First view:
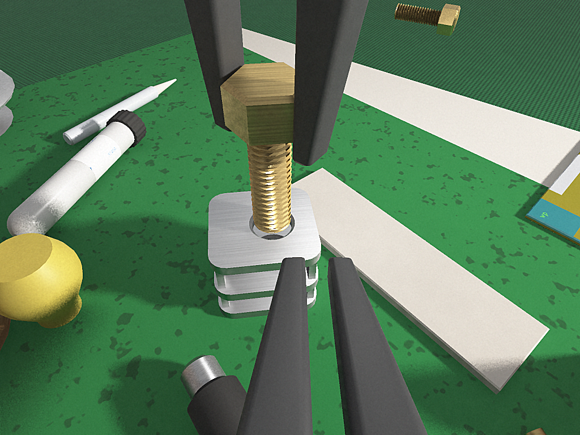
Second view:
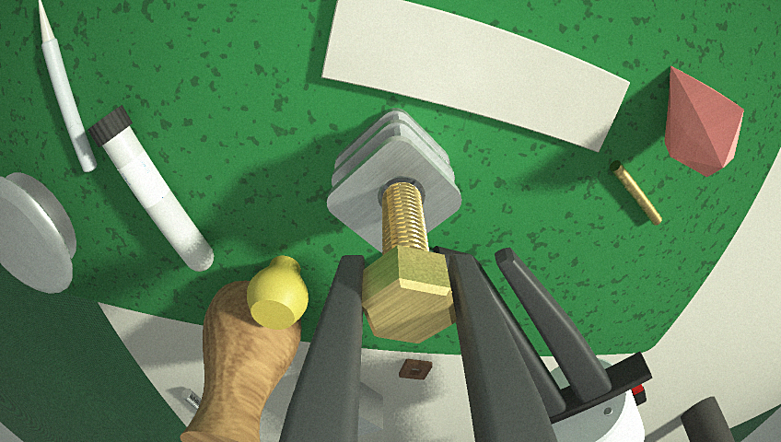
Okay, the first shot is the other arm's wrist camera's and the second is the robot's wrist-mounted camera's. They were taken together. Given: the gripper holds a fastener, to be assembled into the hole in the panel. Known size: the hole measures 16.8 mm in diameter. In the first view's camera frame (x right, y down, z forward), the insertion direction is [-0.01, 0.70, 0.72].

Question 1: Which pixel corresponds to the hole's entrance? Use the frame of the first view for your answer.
(272, 222)

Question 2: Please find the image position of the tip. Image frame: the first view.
(272, 220)

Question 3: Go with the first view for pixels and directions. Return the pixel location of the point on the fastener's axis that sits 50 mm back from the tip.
(268, 114)

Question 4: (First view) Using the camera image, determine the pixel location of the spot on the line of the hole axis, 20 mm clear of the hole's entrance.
(270, 186)

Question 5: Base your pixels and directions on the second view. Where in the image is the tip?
(401, 198)

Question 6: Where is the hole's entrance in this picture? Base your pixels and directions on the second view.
(401, 196)

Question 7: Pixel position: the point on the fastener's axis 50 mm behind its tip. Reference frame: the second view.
(408, 286)

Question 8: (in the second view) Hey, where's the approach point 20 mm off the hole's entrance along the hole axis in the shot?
(403, 225)

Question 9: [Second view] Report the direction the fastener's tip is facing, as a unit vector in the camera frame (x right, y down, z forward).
[0.00, -0.57, 0.82]

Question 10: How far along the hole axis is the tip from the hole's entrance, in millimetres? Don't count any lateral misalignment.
1 mm

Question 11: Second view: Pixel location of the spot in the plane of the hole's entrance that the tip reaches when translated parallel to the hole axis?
(401, 196)

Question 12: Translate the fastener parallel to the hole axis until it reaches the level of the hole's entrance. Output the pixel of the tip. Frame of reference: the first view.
(272, 222)

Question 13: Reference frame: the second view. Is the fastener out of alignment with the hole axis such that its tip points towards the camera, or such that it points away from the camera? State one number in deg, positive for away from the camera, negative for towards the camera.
0
